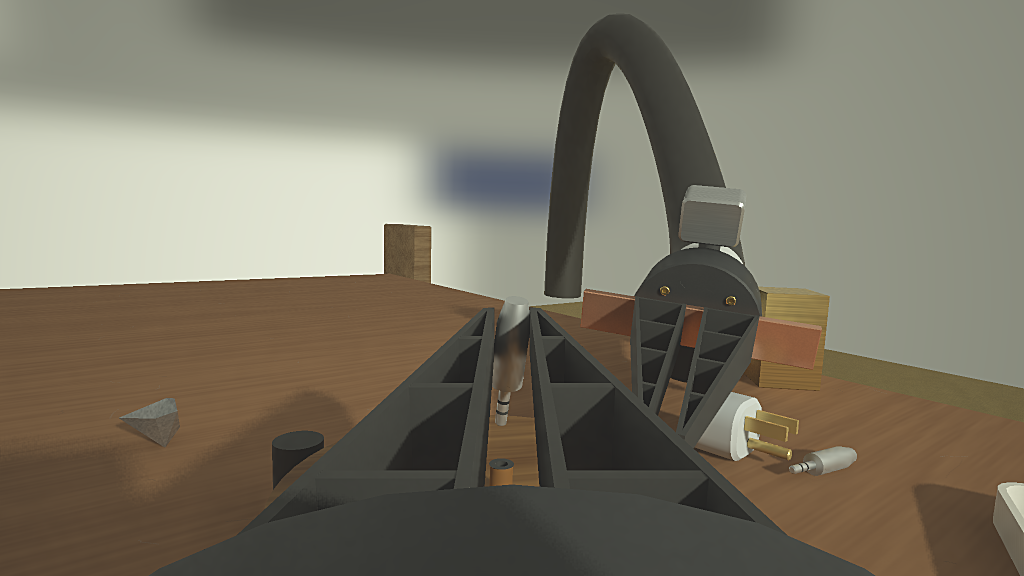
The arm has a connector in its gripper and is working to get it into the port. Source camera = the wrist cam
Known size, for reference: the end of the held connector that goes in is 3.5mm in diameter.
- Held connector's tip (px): (500, 423)
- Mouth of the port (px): (501, 463)
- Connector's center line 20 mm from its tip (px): (508, 365)
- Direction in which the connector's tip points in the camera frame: [-0.12, 0.93, 0.36]
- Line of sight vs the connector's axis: 56 degrees
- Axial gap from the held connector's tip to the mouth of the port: 11 mm
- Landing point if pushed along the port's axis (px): (499, 457)

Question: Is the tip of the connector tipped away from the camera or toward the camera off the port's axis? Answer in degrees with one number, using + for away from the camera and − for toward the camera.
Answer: 14

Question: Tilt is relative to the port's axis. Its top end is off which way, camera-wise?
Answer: Toward the camera.

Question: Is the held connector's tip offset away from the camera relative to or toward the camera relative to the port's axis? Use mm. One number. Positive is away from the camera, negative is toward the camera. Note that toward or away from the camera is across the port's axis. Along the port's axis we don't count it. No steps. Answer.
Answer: 4

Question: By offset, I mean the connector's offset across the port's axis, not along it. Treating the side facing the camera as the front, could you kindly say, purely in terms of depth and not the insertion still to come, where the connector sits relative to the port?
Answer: Behind it

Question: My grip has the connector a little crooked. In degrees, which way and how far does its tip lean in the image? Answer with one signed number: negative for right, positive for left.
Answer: 5°

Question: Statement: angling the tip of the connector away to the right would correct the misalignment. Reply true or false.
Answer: true
